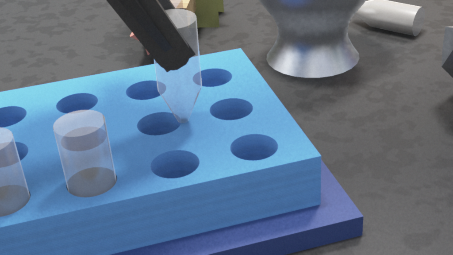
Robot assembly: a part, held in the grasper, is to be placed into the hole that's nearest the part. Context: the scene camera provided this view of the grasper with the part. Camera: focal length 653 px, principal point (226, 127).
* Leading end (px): (183, 120)
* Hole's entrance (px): (159, 123)
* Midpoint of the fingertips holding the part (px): (179, 52)
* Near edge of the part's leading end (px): (183, 123)
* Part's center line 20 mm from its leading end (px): (178, 74)
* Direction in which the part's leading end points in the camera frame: [0.05, 0.83, 0.56]
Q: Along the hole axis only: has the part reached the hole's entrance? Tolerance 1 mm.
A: Yes
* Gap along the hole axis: 0 mm
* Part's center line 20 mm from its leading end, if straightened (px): (177, 73)
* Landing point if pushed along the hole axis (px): (183, 120)
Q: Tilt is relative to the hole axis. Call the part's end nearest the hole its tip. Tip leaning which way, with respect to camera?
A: Away from the camera.
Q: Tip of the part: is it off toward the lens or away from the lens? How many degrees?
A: Away from the lens, 3°
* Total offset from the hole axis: 9 mm
